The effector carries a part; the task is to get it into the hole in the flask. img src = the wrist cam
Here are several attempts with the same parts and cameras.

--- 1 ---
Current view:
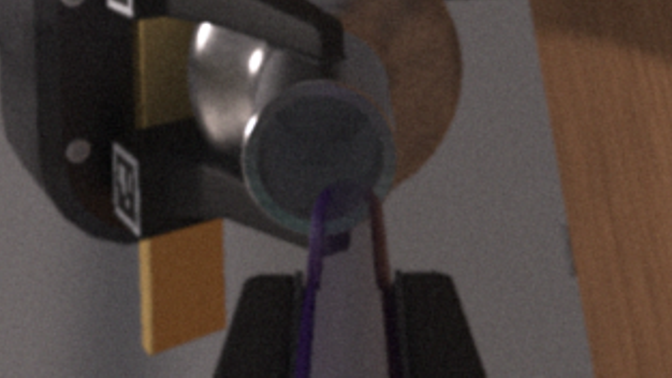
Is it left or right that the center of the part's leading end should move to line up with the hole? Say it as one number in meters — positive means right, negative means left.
-0.0042
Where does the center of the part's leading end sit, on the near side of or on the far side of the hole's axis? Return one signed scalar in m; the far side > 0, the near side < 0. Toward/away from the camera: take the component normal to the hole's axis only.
+0.0018
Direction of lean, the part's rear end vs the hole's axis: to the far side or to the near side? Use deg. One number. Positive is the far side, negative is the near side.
-7

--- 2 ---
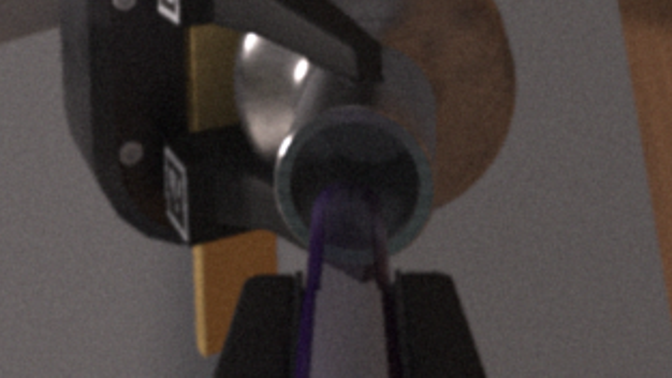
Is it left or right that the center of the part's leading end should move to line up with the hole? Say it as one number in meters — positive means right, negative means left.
+0.0001
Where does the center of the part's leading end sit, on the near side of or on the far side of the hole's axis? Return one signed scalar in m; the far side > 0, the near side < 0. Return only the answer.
-0.0006
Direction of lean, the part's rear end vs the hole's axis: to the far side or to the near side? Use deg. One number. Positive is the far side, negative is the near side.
-9

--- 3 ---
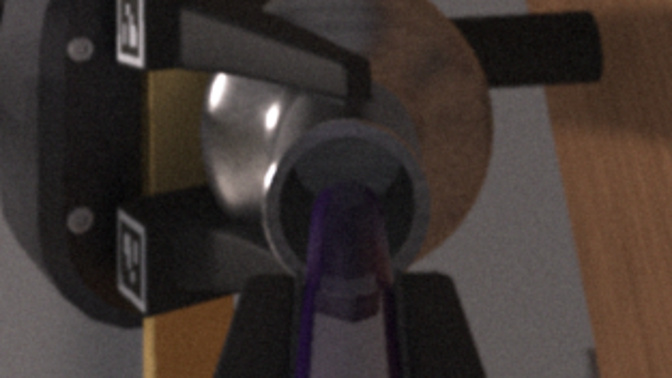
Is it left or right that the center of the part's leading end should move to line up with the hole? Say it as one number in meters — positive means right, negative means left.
0.0000
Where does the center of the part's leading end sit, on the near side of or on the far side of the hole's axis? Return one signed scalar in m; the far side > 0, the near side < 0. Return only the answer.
0.0000
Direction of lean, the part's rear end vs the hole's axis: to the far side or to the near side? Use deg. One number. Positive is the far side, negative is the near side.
0

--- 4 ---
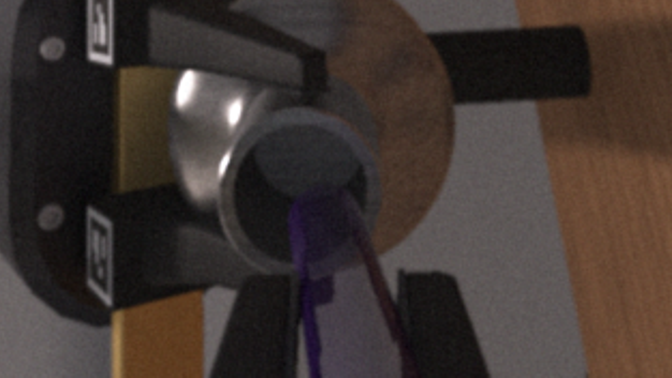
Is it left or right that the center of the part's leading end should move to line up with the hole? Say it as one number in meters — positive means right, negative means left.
-0.0039
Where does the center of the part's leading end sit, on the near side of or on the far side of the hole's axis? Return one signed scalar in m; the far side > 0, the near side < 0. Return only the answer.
+0.0009

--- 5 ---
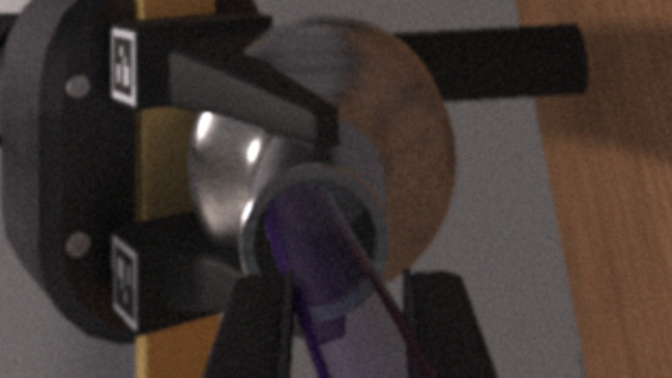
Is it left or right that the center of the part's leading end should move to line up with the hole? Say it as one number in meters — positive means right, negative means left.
+0.0024
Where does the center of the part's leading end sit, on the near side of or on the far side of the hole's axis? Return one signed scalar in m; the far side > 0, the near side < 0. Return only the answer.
-0.0109
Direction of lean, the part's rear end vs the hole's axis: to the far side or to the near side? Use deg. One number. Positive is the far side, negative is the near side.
-2

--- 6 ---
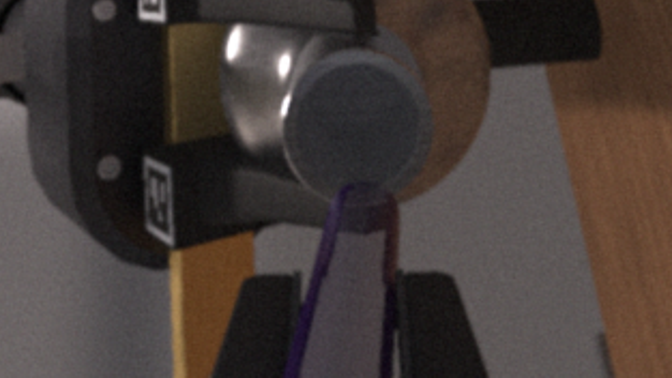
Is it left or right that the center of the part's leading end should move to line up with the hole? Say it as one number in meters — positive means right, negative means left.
-0.0001
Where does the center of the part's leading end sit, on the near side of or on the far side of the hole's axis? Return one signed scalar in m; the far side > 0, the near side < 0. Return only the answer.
+0.0079

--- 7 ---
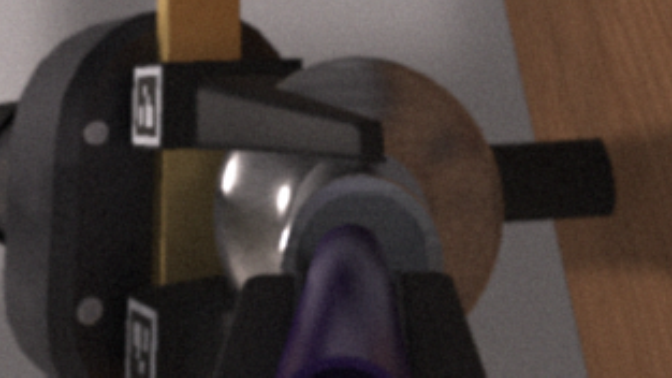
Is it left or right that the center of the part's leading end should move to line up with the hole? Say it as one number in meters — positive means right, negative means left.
+0.0019
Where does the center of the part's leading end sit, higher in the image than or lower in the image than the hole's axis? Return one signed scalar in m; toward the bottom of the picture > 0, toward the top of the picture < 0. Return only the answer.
-0.0022
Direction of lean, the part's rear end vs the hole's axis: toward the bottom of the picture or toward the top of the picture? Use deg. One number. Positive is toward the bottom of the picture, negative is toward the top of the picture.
-5

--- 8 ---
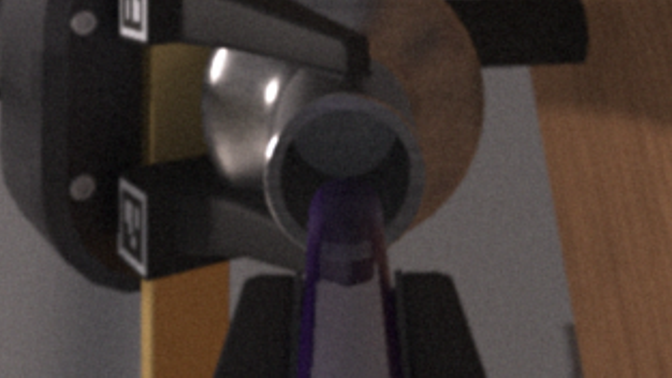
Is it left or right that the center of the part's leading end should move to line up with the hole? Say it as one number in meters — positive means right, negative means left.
+0.0003
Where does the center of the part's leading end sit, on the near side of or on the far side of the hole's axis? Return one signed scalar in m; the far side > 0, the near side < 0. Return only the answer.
+0.0017
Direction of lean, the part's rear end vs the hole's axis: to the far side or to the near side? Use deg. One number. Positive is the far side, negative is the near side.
0
